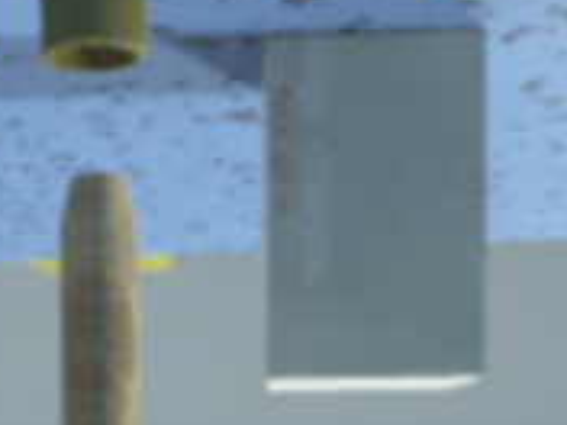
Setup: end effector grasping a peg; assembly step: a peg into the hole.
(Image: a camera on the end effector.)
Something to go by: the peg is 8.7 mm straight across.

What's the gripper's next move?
It's lined up and straight, so slide it straight in.
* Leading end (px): (97, 177)
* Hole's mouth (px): (93, 58)
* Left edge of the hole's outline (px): (50, 58)
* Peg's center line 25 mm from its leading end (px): (100, 400)
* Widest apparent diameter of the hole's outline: 86 px
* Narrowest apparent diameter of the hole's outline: 26 px
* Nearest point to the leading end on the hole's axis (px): (95, 177)
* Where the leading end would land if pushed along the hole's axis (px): (96, 59)
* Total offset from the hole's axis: 0 mm
